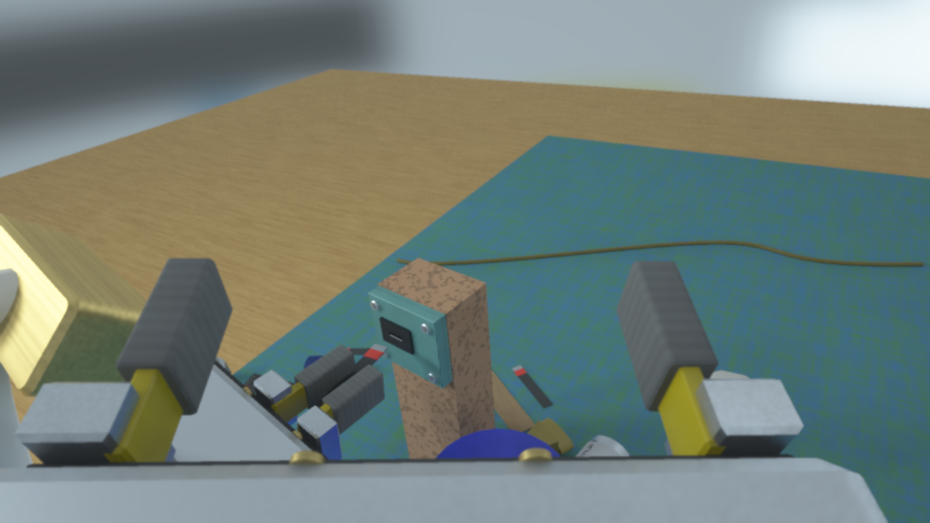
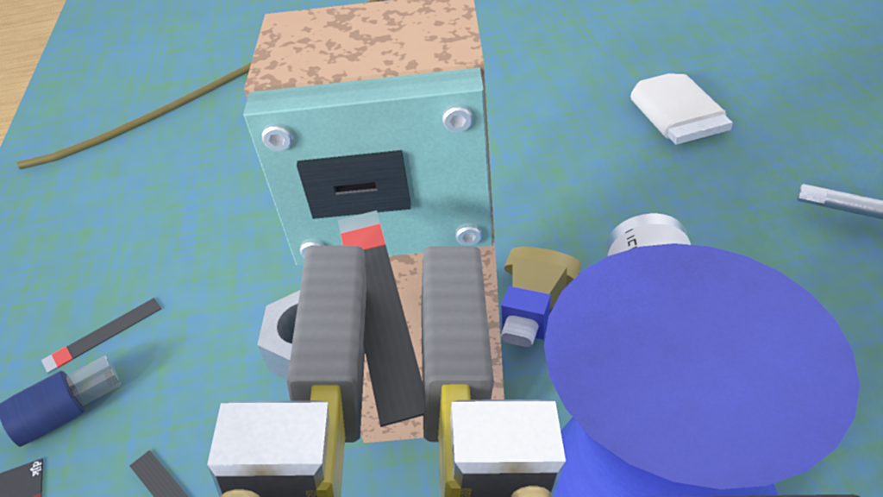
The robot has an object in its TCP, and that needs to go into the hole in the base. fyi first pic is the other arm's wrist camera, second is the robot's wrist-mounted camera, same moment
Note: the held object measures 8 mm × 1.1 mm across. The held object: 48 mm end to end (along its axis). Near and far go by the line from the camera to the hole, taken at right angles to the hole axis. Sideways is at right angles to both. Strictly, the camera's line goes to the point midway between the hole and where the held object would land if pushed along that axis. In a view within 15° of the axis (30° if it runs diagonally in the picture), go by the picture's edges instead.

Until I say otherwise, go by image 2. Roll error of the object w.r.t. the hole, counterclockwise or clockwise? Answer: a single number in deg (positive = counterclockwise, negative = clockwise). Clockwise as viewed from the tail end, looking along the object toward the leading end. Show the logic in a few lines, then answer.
Across its leading end, its midline runs from (338, 222) to (377, 212)
Matched to the hole, that would run from (338, 221) to (377, 212)
So it's rolled about 1° counterclockwise
So: 1
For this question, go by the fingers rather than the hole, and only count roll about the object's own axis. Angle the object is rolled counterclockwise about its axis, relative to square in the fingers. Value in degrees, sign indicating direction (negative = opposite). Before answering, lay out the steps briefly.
Across its leading end, its midline runs from (338, 222) to (377, 212)
Square in the fingers, that would run from (337, 219) to (377, 214)
So it's rolled about 9° counterclockwise
So: 9
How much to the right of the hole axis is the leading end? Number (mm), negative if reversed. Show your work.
Leading end at (357, 217), hole at (355, 188)
Gap along the axis ≈ 11.2 mm
Pushed straight in, it lands at (359, 181)
Its miss has a component of 4.0 px right
Scale that way ≈ 4.73 px/mm
Offset = 4.0 / 4.73 = 0.8 mm
So: 0.8
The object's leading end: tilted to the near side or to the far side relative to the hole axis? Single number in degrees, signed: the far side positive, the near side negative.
2
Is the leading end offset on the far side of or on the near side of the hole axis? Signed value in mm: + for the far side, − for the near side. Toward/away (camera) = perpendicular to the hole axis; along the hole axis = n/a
-1.9
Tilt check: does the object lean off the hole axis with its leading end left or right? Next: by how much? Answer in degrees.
Left, 11°
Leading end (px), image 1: (381, 346)
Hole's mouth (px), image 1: (395, 336)
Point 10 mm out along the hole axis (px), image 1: (381, 346)
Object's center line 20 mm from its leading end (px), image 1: (357, 370)
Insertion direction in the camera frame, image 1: [0.63, -0.44, 0.64]
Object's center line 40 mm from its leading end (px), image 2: (395, 377)
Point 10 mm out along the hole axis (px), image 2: (353, 220)
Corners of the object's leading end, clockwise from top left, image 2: (337, 220), (376, 210), (377, 214), (338, 224)
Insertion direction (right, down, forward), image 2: [-0.04, -0.71, 0.71]
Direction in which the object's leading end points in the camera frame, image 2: [-0.24, -0.68, 0.70]
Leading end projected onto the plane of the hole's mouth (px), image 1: (396, 334)
